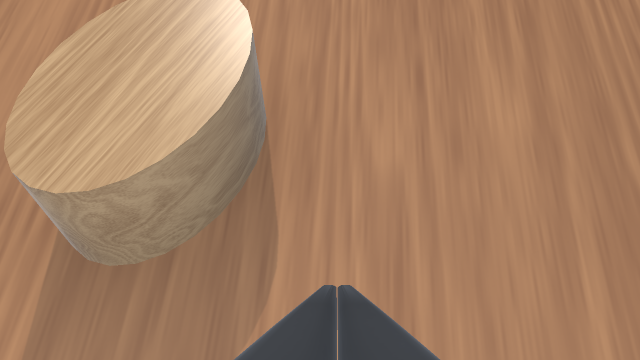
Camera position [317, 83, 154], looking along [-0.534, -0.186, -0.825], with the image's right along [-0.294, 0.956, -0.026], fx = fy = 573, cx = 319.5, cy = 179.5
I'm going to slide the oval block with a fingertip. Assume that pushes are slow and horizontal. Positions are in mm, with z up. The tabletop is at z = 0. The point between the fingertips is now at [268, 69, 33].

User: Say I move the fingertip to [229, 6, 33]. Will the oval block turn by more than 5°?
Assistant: No
